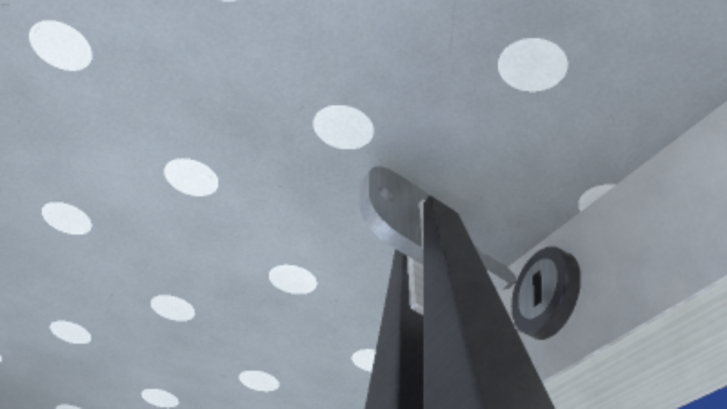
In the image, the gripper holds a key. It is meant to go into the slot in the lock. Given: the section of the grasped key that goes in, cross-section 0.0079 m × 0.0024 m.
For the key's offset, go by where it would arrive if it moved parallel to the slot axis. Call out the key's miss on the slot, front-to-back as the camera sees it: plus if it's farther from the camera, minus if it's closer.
+3.8 mm
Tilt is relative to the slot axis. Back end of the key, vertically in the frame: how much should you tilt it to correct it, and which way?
5°, down
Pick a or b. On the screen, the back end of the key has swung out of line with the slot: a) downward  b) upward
b
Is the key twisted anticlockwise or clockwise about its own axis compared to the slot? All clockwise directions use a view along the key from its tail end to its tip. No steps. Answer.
Anticlockwise
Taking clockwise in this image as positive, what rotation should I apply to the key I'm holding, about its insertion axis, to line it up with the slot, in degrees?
+18°
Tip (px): (512, 281)
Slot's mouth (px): (537, 288)
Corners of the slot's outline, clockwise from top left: (532, 275), (541, 269), (542, 302), (533, 307)
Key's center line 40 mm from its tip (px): (371, 193)
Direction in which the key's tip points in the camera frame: [0.80, 0.55, 0.26]
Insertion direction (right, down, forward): [0.85, 0.46, 0.24]
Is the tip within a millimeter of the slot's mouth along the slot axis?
No
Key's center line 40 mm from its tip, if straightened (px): (361, 208)
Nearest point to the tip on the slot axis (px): (522, 280)
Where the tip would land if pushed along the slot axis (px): (527, 288)
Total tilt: 6 degrees
